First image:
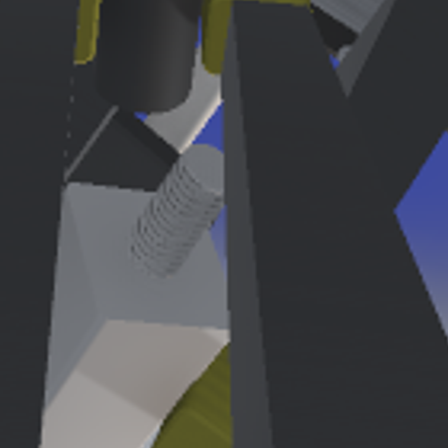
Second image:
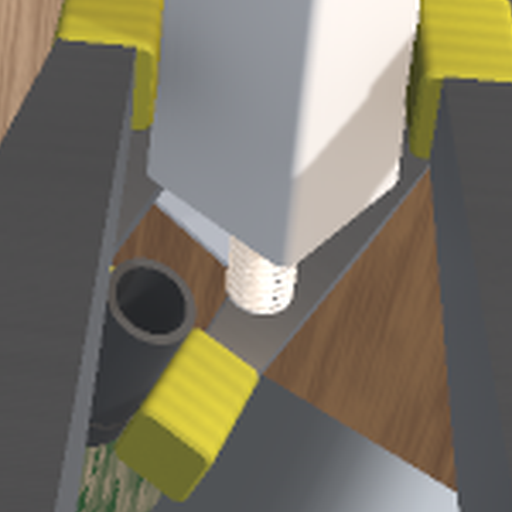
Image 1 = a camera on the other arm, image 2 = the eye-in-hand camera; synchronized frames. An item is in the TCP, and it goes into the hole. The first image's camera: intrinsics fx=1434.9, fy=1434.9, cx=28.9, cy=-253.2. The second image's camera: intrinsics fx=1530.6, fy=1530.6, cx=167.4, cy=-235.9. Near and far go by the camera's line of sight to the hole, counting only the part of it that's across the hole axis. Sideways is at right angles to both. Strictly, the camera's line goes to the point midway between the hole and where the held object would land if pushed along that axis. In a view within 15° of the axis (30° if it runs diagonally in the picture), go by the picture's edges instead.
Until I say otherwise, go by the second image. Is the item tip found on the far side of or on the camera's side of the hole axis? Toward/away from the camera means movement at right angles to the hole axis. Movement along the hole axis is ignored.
Camera's side
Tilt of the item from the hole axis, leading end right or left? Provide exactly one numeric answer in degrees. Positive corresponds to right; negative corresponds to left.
+20
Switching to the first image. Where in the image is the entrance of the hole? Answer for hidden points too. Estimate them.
[141, 80]
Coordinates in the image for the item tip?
[211, 166]
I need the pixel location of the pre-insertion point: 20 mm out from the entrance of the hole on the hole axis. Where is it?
[128, 203]
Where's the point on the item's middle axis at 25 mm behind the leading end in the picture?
[127, 289]
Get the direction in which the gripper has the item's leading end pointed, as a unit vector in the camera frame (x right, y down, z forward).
[0.39, -0.79, -0.47]
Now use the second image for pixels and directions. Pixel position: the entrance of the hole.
[151, 300]
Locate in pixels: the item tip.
[259, 290]
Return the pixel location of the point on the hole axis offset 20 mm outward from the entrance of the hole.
[214, 201]
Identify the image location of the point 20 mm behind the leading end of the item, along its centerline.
[274, 157]
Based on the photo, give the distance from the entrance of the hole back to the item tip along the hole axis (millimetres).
13.7 mm
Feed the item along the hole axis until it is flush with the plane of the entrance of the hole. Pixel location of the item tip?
[213, 355]
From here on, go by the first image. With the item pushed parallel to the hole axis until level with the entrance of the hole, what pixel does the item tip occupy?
[224, 81]
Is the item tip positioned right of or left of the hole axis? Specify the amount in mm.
Right, 9.8 mm
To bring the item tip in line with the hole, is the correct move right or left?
Left
